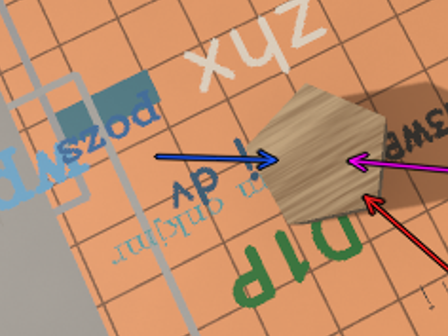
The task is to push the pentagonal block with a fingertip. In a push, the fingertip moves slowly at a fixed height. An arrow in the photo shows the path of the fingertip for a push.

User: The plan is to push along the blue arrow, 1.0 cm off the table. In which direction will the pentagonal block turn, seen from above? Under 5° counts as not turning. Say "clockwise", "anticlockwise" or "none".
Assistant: none
